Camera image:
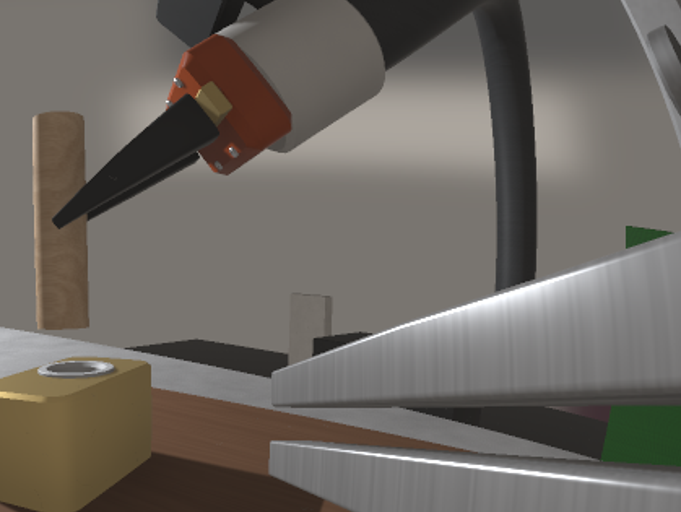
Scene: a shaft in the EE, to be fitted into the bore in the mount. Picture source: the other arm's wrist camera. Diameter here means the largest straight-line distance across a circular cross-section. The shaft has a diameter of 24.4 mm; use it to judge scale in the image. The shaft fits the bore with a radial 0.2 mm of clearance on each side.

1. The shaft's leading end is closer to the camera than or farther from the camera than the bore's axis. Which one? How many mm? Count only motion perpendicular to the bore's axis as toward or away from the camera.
Unclear from this view: somewhere between 13.0 mm closer and 5.0 mm farther. A closer look or another angle would help.
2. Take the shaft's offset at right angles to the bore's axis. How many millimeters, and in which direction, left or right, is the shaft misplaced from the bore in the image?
5.3 mm, left
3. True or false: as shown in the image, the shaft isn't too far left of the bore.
False
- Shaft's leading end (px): (63, 327)
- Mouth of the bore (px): (76, 367)
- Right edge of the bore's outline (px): (102, 366)
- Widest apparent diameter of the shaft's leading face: 52 px
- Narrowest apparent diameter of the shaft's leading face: 4 px
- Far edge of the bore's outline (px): (75, 362)
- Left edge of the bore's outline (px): (50, 368)
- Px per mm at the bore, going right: 2.1
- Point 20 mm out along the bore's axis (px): (74, 325)
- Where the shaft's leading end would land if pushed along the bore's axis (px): (64, 367)
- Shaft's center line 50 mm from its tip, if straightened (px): (58, 221)
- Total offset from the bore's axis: 5.4 mm
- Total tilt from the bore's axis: 2.4°
